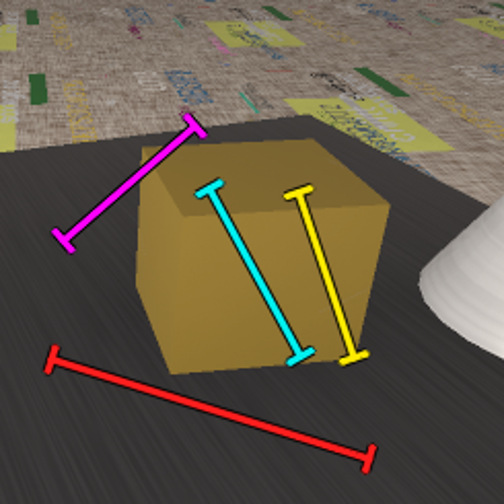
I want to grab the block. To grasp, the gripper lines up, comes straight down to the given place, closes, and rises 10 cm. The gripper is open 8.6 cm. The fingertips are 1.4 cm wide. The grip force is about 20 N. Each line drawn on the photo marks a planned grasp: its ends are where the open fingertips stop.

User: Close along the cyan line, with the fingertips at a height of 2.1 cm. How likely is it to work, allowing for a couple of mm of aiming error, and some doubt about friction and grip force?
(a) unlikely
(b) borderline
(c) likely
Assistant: c
